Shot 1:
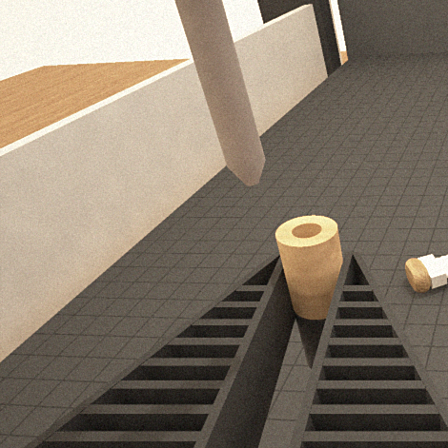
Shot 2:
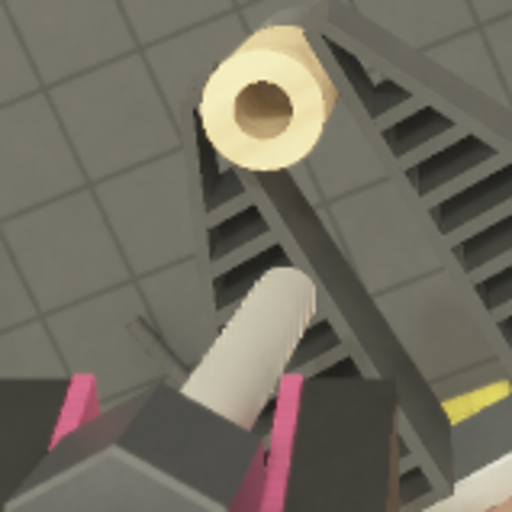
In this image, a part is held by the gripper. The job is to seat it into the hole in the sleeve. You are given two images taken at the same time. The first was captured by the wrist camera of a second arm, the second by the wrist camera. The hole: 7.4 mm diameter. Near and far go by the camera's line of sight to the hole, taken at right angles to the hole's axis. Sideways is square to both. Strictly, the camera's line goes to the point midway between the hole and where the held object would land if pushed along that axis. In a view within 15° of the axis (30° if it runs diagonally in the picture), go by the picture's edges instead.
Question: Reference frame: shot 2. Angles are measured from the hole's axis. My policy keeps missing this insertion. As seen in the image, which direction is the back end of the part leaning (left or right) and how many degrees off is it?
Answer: Left, 3 degrees
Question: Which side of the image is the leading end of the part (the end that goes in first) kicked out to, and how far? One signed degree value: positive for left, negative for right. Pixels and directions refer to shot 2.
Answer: -3°
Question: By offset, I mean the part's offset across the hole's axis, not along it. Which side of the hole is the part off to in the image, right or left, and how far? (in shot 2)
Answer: Right, 5.7 mm
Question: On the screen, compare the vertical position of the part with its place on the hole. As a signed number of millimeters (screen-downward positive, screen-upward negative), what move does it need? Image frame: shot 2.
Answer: -16.4 mm
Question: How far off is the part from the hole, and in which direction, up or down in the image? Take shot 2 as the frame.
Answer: 16.4 mm down
